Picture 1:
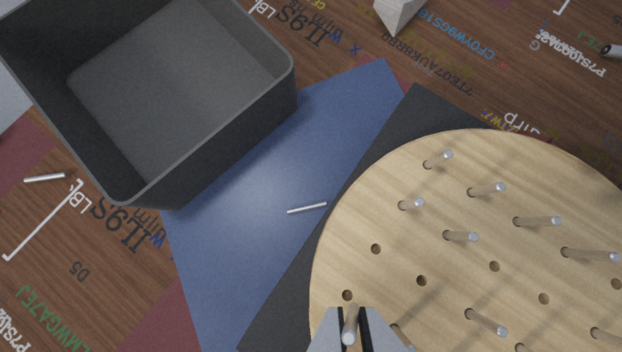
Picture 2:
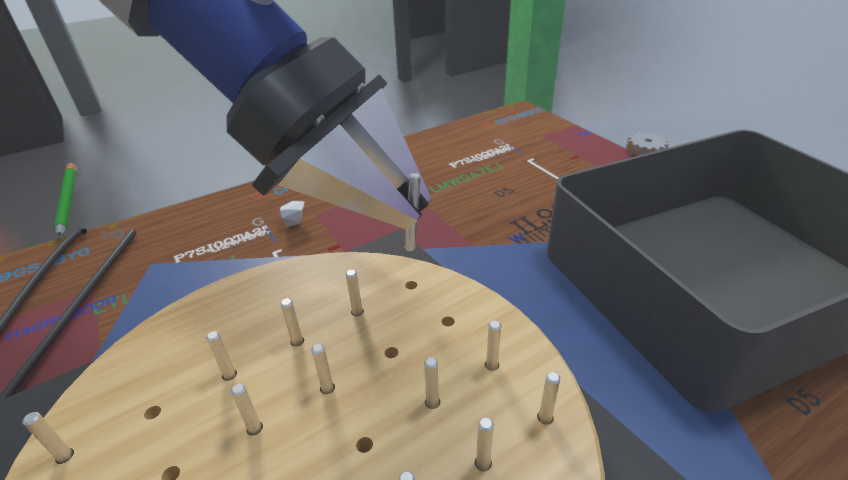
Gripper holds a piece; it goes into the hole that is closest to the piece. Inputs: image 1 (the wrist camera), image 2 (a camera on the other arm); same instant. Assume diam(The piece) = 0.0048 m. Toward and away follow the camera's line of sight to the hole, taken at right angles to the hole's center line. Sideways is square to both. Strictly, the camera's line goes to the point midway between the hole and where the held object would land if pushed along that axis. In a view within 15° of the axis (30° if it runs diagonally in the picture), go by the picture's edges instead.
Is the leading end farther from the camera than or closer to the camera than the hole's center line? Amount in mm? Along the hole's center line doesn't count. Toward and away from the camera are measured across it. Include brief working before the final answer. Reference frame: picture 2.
Picture 2: leading end at [409, 249], hole at [411, 285]
Picture 1: leading end at [354, 307], hole at [347, 295]
Let g be the gap along the axis, d the offset away from picture 2's camera, and s the offset to the right in picture 2
s ≈ 0.5 mm
In picture 2 it looks 16.2 mm out along the axis: 0.74 g + 0.68 d = 16.2
In picture 1 it looks 0.2 mm across the axis (right is positive): -1.0 d + 0.06 s = 0.2
Solving: g = 22.0 mm, d = -0.2 mm
=> 0.2 mm closer

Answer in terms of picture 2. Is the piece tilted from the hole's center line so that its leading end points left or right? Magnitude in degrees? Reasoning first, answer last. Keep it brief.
Leading end at [409, 249]
30 mm back along its center line: [414, 187]
If it were straight, that would be at [406, 193]
The difference has a component of 8.7 px right
At about 2.37 px/mm, that's 8.7 / 2.37 = 3.7 mm
Its rear end leans asin(3.7 / 30) = 7° that way, so its leading end points left
=> 7° left

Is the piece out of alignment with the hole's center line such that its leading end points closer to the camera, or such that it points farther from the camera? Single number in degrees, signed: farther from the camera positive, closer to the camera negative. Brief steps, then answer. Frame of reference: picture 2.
Leading end at [409, 249]
30 mm back along its center line: [414, 187]
If it were straight, that would be at [406, 193]
The difference has a component of 6.8 px farther from the camera
At about 1.25 px/mm, that's 6.8 / 1.25 = 5.4 mm
Its rear end leans asin(5.4 / 30) = 10° that way, so its leading end points closer to the camera
=> -10
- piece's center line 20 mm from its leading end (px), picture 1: [351, 322]
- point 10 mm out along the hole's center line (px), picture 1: [350, 300]
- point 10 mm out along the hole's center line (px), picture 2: [410, 269]
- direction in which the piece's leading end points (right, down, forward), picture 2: [-0.08, 0.89, 0.45]
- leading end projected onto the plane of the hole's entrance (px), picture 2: [412, 285]
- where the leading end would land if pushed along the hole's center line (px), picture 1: [347, 294]

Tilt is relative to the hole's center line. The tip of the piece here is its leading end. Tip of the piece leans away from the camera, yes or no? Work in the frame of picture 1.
Yes

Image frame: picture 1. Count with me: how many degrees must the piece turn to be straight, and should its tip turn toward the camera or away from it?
8 degrees, toward the camera.

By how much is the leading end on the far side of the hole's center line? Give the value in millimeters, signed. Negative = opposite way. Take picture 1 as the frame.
-0.5
